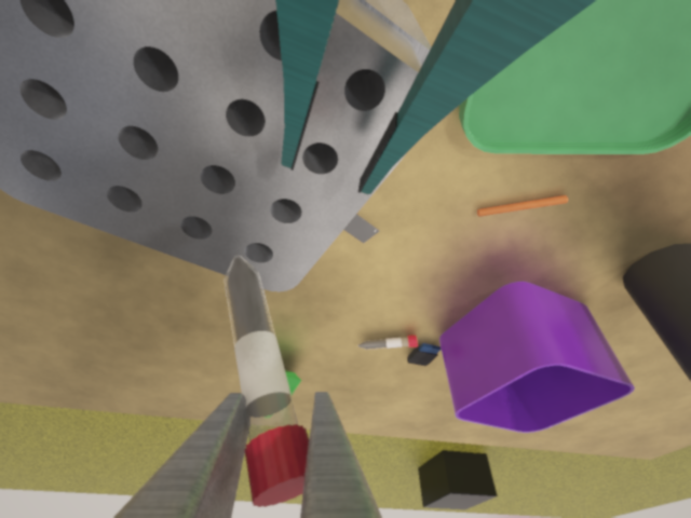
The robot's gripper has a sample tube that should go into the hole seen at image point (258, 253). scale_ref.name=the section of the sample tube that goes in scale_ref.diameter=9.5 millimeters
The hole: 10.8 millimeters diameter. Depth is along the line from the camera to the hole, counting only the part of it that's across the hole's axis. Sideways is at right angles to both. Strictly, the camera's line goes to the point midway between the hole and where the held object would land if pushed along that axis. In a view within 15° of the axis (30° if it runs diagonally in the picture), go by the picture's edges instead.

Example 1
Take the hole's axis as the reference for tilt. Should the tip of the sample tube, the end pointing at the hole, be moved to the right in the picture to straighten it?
Yes

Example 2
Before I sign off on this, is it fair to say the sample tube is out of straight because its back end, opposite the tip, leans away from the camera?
No

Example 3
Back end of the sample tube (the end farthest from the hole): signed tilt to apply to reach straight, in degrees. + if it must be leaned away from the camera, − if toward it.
8°

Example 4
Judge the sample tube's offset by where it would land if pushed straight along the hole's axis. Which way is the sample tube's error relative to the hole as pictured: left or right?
Left

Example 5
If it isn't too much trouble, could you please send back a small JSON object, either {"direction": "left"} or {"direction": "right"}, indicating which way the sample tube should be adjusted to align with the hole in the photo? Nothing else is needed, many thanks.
{"direction": "right"}

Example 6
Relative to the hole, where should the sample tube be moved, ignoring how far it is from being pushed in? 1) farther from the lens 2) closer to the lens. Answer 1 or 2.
1

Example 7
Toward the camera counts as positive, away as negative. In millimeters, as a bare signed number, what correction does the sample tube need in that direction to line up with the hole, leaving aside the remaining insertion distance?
-21.5
